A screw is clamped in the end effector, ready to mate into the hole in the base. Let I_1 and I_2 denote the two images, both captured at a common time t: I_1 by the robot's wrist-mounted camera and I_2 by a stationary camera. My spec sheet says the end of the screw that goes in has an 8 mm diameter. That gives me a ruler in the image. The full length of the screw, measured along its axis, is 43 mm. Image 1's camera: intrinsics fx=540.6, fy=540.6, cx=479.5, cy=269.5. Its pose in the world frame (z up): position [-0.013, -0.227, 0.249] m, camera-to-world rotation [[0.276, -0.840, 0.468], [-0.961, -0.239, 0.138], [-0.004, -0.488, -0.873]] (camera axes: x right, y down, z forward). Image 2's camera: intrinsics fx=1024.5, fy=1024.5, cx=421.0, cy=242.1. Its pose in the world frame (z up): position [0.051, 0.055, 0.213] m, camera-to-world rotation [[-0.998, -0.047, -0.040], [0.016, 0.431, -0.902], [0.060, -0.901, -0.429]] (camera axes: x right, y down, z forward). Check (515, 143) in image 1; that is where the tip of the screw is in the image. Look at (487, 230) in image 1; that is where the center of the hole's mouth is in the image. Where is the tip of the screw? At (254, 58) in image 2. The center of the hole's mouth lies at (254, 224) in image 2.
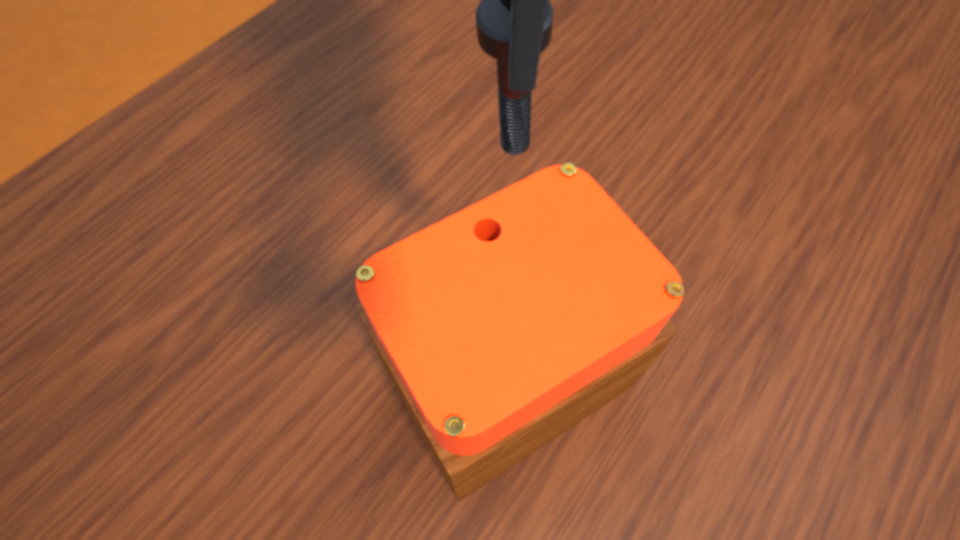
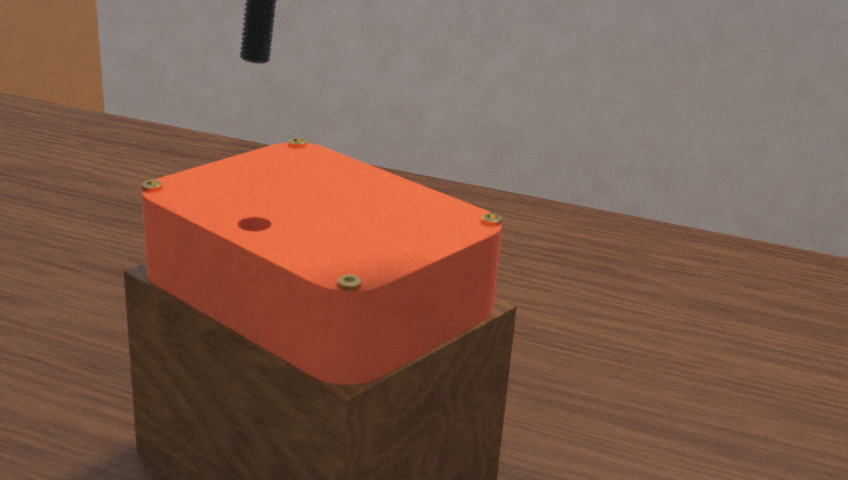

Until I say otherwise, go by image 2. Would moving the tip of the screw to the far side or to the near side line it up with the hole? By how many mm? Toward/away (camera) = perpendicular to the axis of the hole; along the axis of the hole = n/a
Near side, 7.2 mm

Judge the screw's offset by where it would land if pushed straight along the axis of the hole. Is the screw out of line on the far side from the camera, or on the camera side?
On the far side from the camera, 7.2 mm.

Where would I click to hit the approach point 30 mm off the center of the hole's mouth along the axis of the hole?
(253, 119)

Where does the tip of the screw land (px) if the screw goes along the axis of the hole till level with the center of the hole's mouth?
(256, 213)

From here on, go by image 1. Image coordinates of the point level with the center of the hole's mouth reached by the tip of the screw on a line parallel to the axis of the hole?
(508, 234)

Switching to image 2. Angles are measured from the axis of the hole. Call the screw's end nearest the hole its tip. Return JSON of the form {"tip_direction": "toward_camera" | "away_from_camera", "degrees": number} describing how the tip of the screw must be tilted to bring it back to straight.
{"tip_direction": "toward_camera", "degrees": 3}

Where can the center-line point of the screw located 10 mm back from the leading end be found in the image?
(258, 21)

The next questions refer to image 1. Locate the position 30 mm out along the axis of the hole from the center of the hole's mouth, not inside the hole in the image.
(488, 173)

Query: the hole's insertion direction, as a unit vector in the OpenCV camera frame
[0.00, 0.49, 0.87]

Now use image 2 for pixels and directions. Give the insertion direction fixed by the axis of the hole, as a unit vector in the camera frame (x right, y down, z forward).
[-0.06, 0.90, 0.43]

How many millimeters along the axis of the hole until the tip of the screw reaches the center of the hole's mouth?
44.3 mm

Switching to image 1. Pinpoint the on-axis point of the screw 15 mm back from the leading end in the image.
(514, 105)

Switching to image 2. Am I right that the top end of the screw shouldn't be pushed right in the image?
Yes

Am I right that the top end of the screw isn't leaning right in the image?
No

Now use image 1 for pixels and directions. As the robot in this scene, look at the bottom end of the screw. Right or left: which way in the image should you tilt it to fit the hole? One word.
left

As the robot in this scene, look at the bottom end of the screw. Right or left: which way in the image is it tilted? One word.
right
